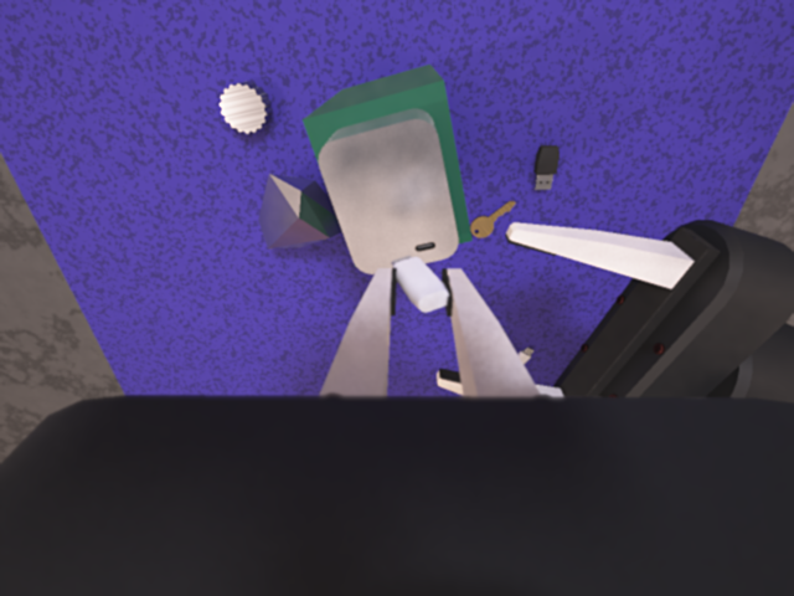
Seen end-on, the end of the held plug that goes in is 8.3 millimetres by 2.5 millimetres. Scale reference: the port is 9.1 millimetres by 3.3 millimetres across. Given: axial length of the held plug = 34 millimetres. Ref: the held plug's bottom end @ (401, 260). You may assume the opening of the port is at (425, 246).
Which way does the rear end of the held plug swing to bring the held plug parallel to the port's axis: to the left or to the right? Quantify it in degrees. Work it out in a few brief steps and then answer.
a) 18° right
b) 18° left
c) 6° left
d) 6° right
Tip at (401, 260)
30 mm back along its center line: (429, 295)
If it were straight, that would be at (400, 304)
The difference has a component of 29.1 px to the right
At about 3.15 px/mm, that's 29.1 / 3.15 = 9.2 mm
Its rear end leans asin(9.2 / 30) = 18° that way, so its tip points to the left
Final answer: b
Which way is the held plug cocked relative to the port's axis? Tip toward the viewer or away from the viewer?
Away
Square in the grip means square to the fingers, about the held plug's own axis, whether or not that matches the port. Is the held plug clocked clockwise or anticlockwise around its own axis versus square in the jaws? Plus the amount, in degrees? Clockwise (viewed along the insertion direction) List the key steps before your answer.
Across its tip, its midline runs from (391, 263) to (411, 257)
Square in the fingers, that would run from (391, 261) to (411, 259)
So it's rolled about 12° anticlockwise
Final answer: 12° anticlockwise
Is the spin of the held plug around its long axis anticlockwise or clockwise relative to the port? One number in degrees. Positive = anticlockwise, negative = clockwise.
-4
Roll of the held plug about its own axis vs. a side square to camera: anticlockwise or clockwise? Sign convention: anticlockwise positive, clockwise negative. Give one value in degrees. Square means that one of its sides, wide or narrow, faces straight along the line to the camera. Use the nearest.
-24
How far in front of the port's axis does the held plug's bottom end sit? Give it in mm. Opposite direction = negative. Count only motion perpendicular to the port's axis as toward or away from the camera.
6.2
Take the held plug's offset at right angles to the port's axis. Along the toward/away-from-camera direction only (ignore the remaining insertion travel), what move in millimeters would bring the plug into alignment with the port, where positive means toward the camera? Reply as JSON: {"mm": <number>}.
{"mm": -6.2}
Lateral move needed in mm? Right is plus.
9.8 mm
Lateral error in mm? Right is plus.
-9.8 mm
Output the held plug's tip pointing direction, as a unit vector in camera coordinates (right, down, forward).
[-0.30, -0.43, 0.85]
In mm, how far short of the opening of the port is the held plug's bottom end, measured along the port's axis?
23.6 mm
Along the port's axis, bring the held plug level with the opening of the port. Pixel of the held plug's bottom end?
(402, 234)
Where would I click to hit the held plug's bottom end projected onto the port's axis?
(427, 273)
